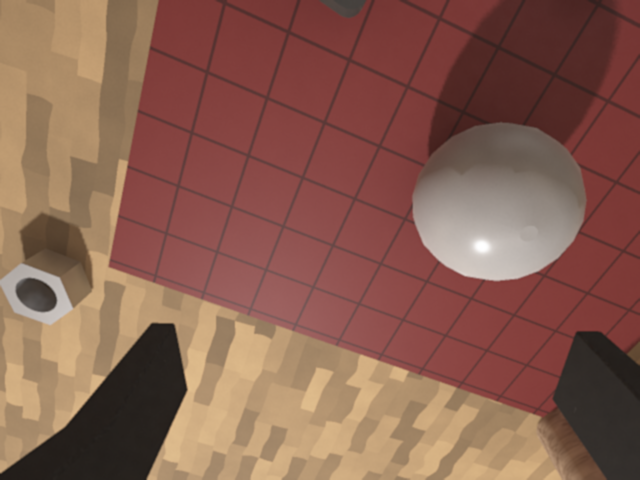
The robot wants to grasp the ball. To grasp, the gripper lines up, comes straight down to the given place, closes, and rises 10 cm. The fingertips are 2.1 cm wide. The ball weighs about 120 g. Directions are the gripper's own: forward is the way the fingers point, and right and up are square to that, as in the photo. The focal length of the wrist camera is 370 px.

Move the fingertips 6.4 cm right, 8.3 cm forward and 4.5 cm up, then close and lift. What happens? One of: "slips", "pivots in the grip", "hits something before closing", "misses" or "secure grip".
slips

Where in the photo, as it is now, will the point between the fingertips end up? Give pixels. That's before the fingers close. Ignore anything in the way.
(519, 126)

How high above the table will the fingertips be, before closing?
5.4 cm

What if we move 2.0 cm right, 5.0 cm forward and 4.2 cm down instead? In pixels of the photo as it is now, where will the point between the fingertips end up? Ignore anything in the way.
(401, 357)

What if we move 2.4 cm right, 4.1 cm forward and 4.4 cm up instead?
(448, 148)
